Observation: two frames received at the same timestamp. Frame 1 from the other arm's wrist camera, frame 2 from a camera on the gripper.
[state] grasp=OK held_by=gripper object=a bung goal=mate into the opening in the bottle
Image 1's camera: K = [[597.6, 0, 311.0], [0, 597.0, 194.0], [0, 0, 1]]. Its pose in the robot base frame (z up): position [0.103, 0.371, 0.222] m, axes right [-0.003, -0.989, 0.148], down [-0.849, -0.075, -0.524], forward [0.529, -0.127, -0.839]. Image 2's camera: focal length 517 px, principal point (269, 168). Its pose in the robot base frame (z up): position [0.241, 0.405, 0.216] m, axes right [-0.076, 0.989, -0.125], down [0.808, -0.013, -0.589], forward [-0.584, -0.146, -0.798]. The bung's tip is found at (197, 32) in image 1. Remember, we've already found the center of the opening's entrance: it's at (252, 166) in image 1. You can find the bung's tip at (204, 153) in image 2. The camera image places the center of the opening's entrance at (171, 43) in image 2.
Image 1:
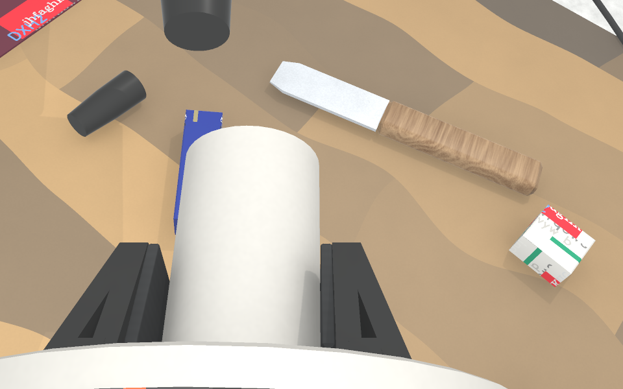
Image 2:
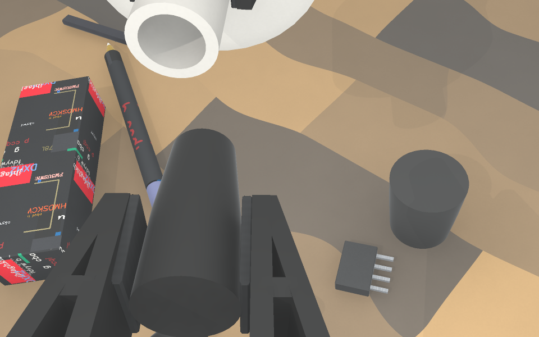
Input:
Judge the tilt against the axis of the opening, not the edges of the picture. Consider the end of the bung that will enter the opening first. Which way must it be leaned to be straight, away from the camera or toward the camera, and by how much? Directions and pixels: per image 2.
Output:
Toward the camera, 11°
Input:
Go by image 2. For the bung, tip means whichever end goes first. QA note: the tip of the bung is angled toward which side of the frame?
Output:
Left
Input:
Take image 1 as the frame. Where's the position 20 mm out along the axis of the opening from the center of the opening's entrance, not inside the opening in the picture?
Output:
(258, 68)
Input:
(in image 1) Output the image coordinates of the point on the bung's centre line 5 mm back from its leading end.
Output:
(196, 9)
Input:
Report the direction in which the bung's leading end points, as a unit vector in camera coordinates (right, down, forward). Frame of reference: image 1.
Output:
[0.09, 0.93, -0.34]
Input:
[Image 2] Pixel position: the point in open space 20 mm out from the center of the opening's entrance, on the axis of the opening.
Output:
(152, 110)
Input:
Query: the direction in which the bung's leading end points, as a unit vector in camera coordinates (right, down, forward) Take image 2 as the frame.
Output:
[-0.02, -0.68, 0.74]
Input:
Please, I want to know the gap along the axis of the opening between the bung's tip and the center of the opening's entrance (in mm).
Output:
29 mm
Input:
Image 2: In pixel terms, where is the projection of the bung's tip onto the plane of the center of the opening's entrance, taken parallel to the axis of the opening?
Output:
(224, 48)
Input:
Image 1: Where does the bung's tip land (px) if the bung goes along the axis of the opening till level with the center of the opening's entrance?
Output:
(178, 168)
